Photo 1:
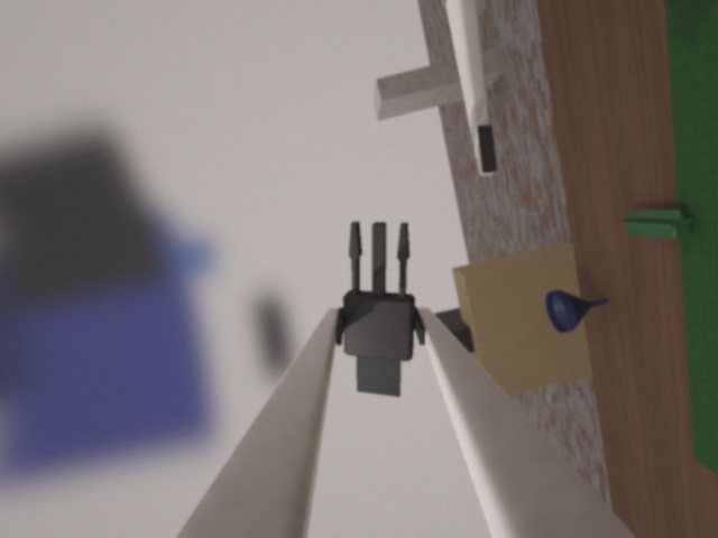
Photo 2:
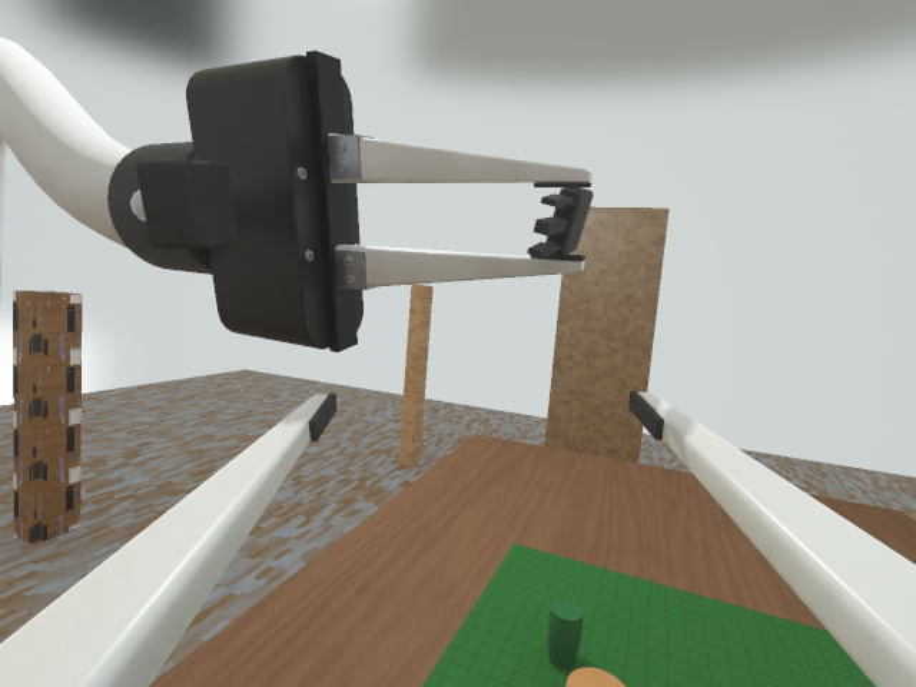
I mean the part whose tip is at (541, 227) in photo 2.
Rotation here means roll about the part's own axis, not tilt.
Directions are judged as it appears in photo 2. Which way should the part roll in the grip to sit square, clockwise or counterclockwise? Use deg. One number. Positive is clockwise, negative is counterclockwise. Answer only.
-13
